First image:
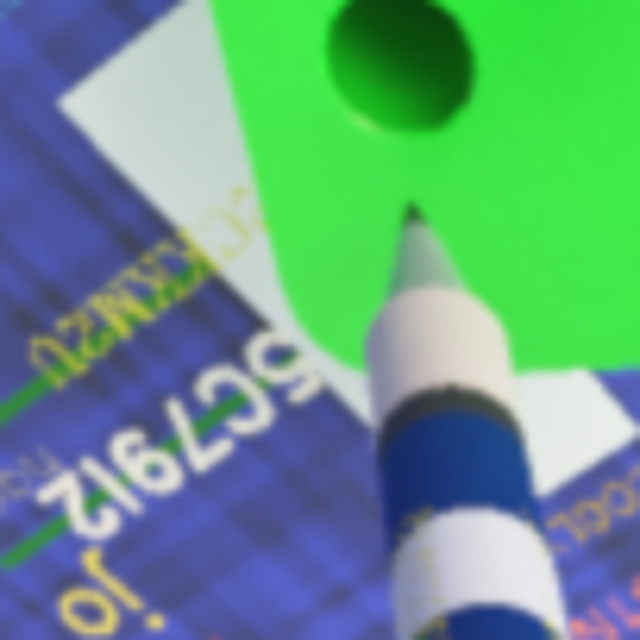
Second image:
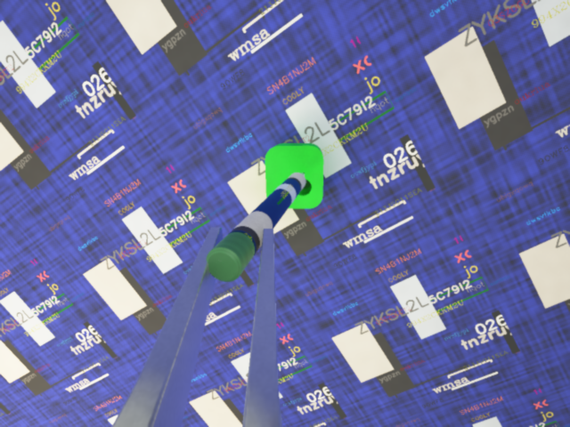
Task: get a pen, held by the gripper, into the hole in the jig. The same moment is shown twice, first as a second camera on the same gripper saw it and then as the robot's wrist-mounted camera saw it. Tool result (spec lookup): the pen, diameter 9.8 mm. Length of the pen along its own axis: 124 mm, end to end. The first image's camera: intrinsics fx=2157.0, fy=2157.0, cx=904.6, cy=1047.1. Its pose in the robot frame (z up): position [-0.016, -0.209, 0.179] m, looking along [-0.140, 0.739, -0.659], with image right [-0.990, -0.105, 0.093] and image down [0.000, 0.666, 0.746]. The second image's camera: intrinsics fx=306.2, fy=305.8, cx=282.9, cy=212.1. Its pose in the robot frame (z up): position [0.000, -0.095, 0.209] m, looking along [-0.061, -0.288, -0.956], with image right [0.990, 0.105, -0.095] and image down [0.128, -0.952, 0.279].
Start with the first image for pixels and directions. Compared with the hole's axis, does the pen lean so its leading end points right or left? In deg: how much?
Left, 7°

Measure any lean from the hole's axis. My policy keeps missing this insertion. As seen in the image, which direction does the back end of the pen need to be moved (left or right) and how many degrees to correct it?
Left, 7 degrees

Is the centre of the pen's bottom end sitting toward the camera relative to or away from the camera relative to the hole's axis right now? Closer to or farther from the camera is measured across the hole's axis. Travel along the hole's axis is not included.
Away

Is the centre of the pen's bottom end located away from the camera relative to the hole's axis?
Yes

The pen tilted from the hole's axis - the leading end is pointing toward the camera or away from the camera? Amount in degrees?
Away, 4°

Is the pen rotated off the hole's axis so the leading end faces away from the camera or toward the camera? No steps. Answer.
Away

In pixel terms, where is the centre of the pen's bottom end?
(412, 208)

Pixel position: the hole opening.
(399, 63)

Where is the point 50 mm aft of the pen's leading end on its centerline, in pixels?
(471, 569)

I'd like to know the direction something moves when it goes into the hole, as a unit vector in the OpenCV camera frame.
[-0.09, -0.75, 0.66]

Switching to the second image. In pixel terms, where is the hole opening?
(303, 187)

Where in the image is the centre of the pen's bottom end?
(303, 173)

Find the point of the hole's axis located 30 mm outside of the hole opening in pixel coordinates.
(301, 198)

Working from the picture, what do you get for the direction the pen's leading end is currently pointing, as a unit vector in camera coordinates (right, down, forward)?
[0.23, -0.31, 0.92]

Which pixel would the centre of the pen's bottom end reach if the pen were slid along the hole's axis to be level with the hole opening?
(304, 172)

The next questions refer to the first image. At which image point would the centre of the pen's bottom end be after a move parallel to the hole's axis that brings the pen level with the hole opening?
(414, 187)
